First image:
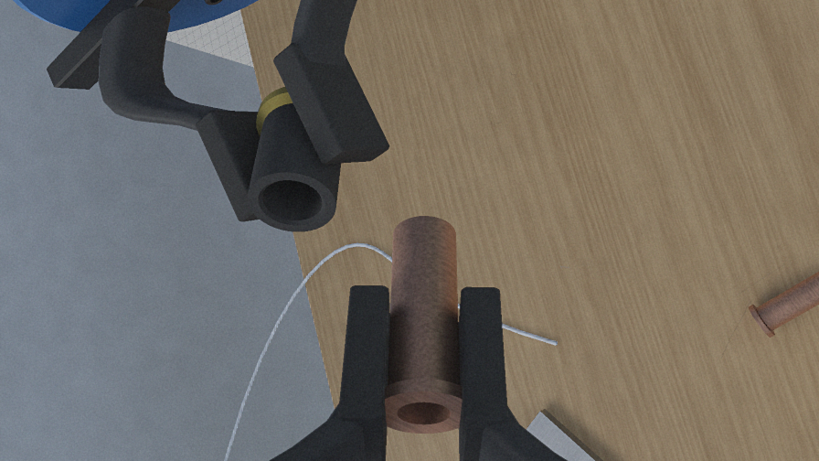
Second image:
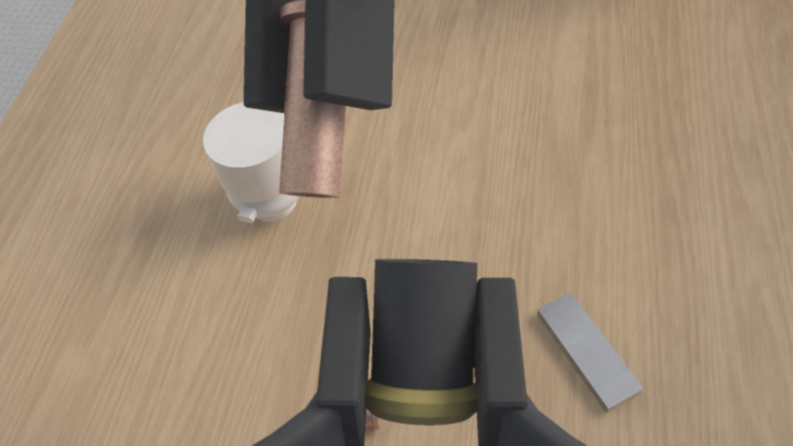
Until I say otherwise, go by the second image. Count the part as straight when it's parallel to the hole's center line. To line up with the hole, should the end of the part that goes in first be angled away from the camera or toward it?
away
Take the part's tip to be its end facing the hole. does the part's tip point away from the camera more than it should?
no
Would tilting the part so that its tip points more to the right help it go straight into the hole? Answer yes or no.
yes
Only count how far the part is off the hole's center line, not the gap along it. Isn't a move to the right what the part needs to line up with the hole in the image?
Yes
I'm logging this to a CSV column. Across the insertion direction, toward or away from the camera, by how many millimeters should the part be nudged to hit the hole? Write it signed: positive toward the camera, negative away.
15.3
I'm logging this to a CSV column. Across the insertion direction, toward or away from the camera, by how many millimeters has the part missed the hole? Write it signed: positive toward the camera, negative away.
-15.3
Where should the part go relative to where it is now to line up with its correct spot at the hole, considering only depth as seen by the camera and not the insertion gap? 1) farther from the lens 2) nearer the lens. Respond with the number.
2
